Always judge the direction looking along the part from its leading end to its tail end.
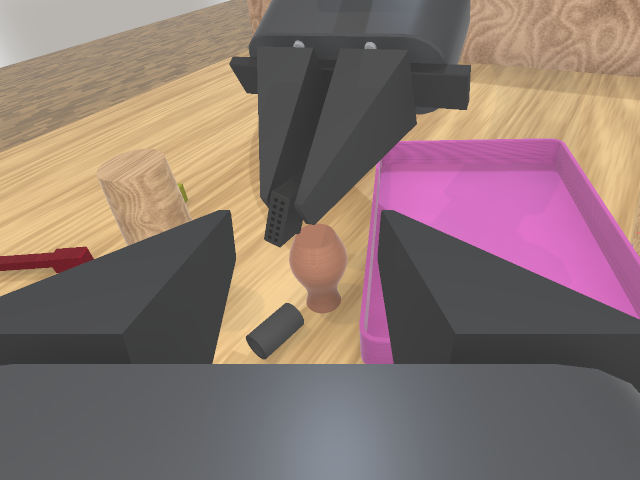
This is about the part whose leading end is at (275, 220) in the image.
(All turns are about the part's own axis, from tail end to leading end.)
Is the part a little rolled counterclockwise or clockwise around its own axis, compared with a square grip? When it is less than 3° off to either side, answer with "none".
Clockwise
